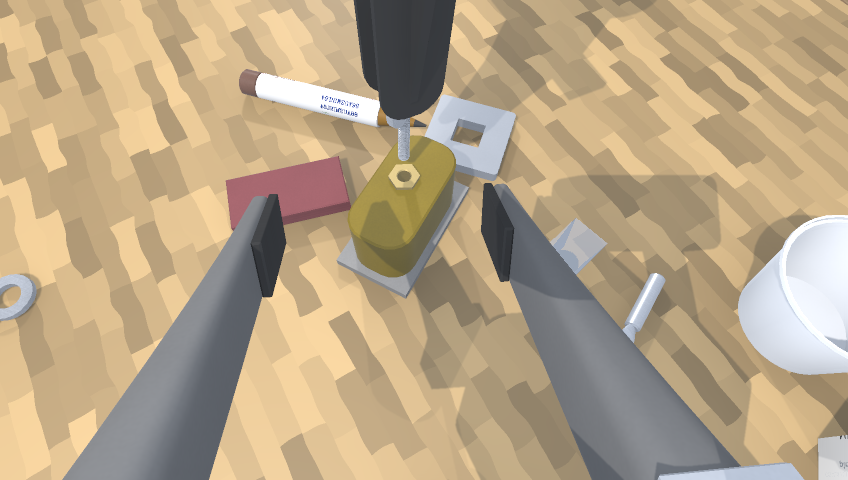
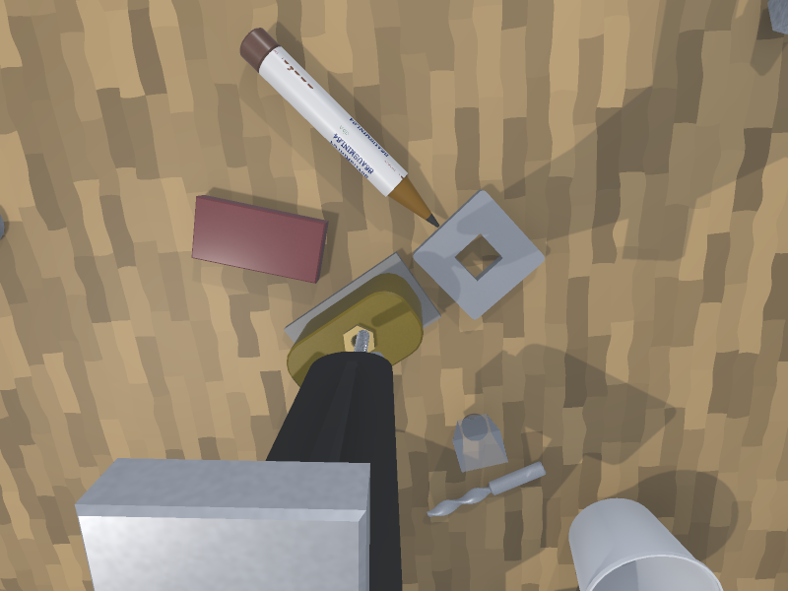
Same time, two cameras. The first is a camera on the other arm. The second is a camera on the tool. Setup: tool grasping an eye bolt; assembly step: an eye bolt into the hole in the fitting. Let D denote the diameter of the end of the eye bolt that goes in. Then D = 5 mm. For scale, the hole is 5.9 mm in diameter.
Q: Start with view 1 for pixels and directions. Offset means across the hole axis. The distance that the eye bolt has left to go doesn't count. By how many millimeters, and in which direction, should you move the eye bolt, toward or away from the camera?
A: 5.9 mm toward the camera
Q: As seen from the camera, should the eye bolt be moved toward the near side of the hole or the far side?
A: near
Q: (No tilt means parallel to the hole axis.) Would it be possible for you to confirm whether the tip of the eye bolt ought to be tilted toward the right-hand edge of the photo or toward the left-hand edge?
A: It ought to be tilted toward the right-hand edge.
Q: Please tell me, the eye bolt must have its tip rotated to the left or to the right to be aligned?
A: To the right.
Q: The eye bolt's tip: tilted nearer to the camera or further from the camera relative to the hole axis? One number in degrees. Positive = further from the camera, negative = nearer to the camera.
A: 0
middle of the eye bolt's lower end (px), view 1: (403, 156)
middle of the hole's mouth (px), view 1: (404, 175)
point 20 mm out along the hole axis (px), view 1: (402, 148)
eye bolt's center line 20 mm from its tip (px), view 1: (403, 126)
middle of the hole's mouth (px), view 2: (359, 341)
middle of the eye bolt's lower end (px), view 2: (363, 335)
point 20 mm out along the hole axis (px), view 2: (353, 362)
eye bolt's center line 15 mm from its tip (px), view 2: (360, 350)
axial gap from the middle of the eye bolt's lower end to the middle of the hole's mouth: 0.61 cm
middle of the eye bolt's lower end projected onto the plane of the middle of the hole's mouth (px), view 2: (364, 329)
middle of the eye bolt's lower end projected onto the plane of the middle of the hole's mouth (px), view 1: (404, 164)
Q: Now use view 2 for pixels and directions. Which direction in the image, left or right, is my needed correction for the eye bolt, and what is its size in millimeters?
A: Left, 1.0 mm
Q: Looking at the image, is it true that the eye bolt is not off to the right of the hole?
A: No
